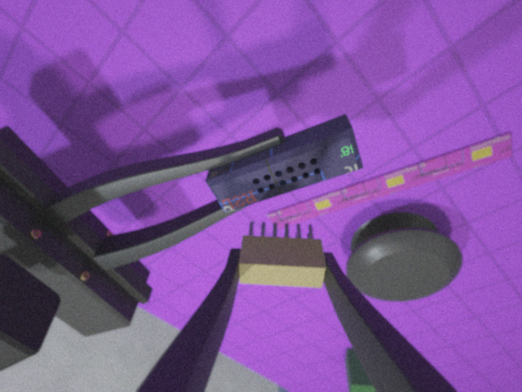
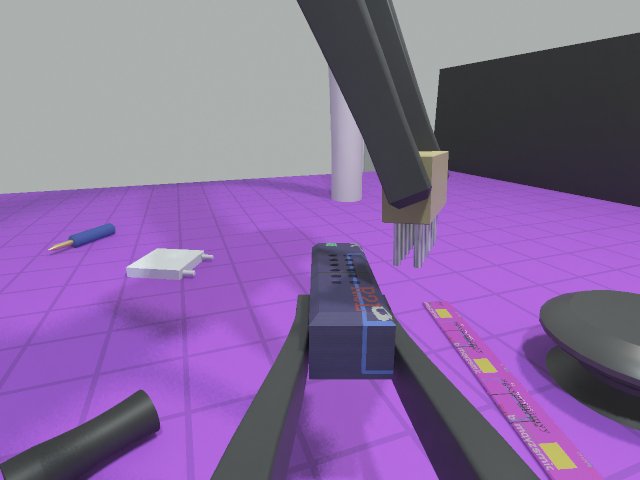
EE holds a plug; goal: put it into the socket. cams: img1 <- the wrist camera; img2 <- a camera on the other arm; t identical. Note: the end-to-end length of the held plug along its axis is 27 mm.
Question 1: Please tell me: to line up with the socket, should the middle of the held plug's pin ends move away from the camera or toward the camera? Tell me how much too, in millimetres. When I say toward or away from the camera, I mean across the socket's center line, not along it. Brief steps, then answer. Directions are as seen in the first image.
The first image: leading end at (280, 228), socket at (286, 176)
The second image: leading end at (416, 251), socket at (342, 266)
Let g be the gap along the axis, d the offset away from the first image's camera, and s the offset to the right in the first image
s ≈ -3.5 mm
In the first image it looks 22.7 mm out along the axis: 0.55 g + 0.84 d + 0.02 s = 22.7
In the second image it looks 4.7 mm out along the axis: 0.95 g - 0.08 d + 0.31 s = 4.7
Solving: g = 7.9 mm, d = 21.9 mm
Answer: toward, 21.9 mm
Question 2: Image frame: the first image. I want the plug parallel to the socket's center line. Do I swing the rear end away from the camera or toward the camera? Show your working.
Leading end at (280, 228)
20 mm back along its center line: (281, 262)
If it were straight, that would be at (281, 264)
The difference has a component of 1.4 px toward the camera
At about 1.72 px/mm, that's 1.4 / 1.72 = 0.8 mm
Its rear end leans asin(0.8 / 20) = 2° that way, so its leading end points away from the camera
Answer: away
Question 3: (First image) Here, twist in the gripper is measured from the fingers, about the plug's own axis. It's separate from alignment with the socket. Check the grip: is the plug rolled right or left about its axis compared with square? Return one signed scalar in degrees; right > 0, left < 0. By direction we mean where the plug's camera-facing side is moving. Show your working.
Across its leading end, its midline runs from (252, 227) to (309, 230)
Square in the fingers, that would run from (252, 227) to (309, 230)
So it's rolled about 0°
Answer: 0
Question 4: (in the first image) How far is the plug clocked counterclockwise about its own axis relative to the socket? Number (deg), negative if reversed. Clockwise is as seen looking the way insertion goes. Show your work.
Across its leading end, its midline runs from (252, 227) to (309, 230)
Matched to the socket, that would run from (254, 236) to (308, 220)
So it's rolled about 25° clockwise
Answer: -25
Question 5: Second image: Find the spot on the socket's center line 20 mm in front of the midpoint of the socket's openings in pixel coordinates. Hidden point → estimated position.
(343, 203)
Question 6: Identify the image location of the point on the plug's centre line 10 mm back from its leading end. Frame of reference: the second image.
(417, 216)
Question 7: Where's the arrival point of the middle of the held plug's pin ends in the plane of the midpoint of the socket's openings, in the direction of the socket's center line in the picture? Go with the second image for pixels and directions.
(414, 278)
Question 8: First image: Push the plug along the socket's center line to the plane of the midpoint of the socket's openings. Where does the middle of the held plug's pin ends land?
(280, 217)
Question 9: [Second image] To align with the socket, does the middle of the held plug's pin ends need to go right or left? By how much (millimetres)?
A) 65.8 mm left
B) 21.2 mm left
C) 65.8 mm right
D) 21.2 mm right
B
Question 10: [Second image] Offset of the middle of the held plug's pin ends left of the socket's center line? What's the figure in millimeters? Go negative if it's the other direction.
-21.2
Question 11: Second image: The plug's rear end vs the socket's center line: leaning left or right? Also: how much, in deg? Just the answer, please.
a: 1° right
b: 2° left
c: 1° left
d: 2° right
b
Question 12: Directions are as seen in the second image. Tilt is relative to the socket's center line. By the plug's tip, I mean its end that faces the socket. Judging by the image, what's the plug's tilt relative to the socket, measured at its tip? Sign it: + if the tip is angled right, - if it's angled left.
2°
